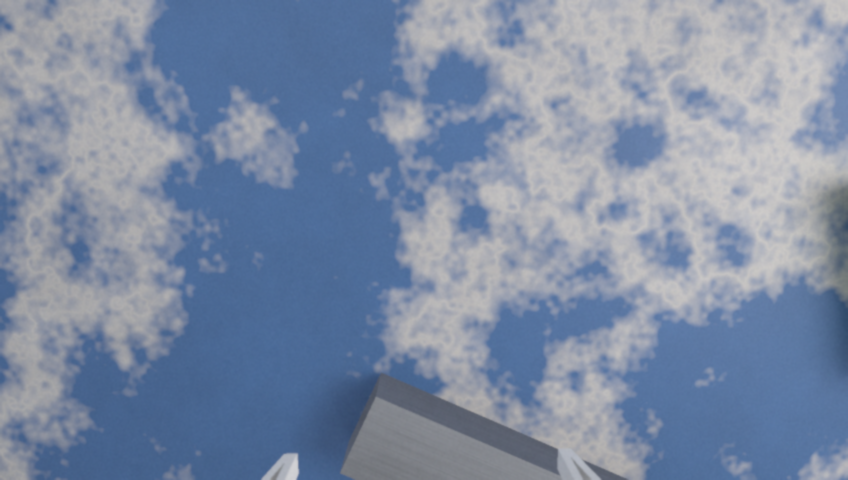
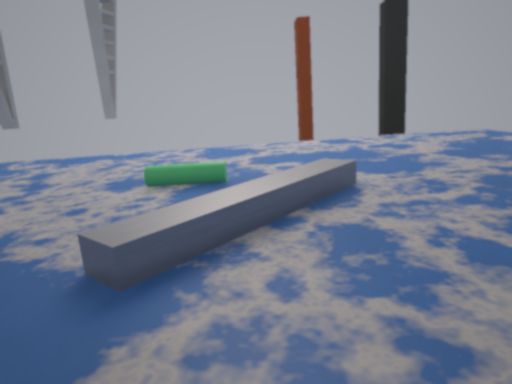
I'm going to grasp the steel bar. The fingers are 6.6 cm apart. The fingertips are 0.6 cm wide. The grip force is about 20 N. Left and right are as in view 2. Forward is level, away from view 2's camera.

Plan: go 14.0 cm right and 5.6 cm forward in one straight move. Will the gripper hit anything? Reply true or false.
false
